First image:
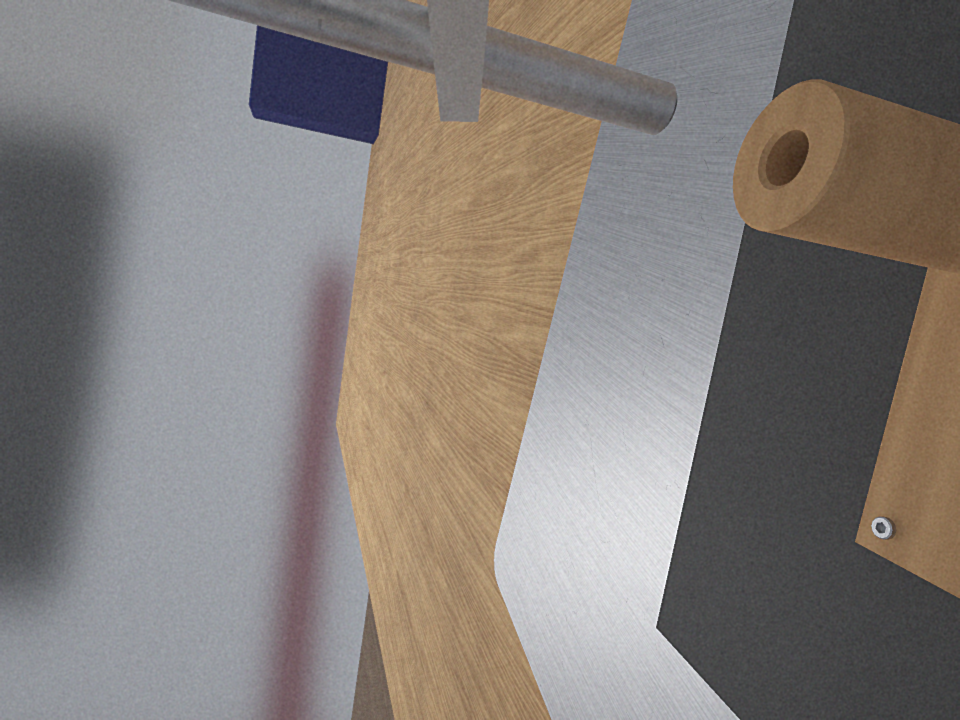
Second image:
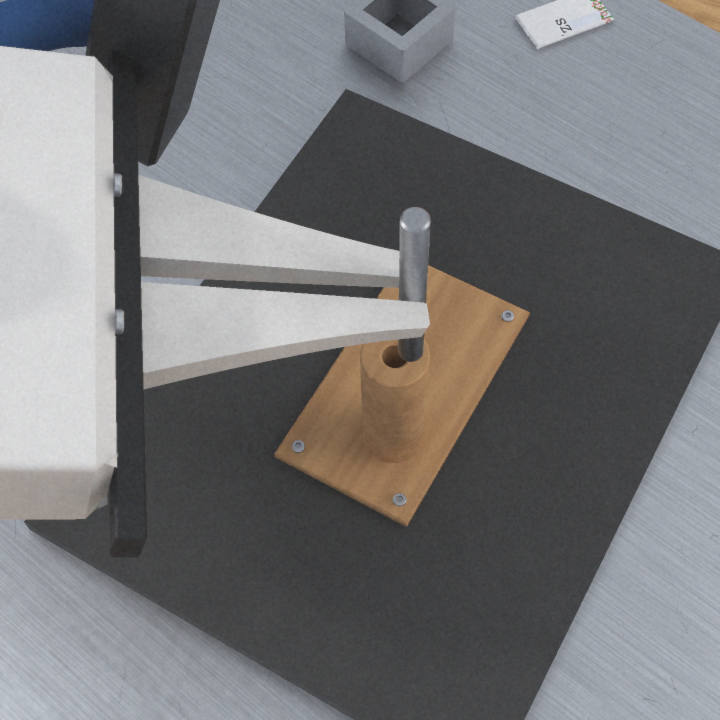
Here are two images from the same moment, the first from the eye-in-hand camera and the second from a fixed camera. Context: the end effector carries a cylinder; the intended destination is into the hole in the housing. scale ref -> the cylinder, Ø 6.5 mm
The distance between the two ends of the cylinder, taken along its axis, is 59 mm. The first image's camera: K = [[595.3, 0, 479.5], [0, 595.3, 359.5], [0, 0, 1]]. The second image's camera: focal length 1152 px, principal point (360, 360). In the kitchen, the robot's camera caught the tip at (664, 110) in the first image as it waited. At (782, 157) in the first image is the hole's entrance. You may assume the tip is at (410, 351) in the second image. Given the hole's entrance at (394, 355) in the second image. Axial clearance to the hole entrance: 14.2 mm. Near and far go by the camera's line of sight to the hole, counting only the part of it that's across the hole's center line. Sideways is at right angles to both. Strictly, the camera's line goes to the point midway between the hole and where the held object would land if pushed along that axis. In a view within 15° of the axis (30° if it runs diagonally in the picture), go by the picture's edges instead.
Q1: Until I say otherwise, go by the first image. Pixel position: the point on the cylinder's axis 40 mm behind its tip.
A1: (355, 19)

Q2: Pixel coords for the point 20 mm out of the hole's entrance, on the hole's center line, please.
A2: (647, 121)

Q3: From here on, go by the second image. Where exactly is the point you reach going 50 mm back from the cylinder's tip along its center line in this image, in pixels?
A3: (414, 243)

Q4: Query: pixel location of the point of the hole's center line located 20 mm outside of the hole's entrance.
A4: (395, 317)

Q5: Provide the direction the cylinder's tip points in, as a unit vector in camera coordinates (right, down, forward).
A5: [0.02, 0.46, 0.89]

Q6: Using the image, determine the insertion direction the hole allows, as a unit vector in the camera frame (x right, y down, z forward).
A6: [0.01, 0.47, 0.88]

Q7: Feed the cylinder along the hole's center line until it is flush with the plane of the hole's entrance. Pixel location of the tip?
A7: (409, 377)

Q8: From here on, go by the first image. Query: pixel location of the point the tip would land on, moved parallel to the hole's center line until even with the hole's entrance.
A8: (753, 134)

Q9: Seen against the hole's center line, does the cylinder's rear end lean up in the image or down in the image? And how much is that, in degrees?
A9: Up, 0.8°

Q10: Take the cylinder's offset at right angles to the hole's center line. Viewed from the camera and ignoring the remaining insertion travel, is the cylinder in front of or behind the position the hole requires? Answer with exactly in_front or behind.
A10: behind

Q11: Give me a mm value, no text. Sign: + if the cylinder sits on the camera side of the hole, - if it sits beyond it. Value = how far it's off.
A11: -7.4

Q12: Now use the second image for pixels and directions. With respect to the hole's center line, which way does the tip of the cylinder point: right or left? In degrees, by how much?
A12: Right, 0.4°

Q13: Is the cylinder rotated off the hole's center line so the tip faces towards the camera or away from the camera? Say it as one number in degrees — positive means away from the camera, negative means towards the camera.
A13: +0.7
